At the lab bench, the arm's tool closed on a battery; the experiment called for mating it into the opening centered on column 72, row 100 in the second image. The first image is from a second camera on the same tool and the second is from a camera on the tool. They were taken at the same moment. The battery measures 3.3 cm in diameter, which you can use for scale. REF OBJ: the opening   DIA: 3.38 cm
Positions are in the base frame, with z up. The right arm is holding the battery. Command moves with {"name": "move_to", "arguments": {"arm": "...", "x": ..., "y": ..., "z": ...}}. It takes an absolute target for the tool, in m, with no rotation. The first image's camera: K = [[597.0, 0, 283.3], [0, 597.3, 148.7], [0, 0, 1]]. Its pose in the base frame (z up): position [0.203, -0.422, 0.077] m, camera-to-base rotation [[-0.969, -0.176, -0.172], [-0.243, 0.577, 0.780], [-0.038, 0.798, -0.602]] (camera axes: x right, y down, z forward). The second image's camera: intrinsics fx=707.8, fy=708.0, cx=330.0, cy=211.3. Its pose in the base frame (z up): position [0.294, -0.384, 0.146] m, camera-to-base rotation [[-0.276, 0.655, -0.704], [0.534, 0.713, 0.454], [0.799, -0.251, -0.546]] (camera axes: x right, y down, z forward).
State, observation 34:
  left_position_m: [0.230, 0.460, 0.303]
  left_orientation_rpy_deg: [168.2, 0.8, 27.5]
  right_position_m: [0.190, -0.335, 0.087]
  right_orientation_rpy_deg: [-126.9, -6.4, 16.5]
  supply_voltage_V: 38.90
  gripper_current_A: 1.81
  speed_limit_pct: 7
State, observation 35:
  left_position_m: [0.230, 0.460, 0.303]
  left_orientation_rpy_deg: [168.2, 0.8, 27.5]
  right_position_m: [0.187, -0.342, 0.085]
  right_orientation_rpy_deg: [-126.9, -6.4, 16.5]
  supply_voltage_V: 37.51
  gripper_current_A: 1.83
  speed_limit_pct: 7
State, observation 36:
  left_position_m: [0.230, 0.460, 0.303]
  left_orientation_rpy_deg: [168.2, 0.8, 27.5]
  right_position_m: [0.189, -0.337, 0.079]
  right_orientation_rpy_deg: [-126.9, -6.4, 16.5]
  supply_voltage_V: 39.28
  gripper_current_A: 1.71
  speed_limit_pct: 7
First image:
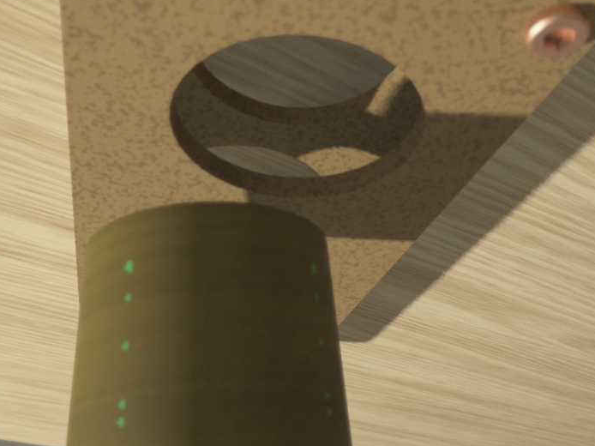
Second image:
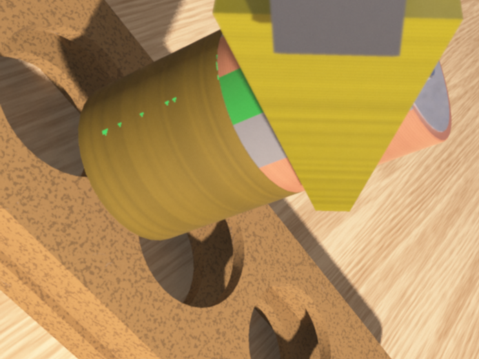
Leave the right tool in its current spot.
{"name": "move_to", "arguments": {"arm": "right", "x": 0.189, "y": -0.337, "z": 0.079}}
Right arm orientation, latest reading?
[-126.9, -6.4, 16.5]
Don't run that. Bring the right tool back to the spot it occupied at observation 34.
{"name": "move_to", "arguments": {"arm": "right", "x": 0.190, "y": -0.335, "z": 0.087}}
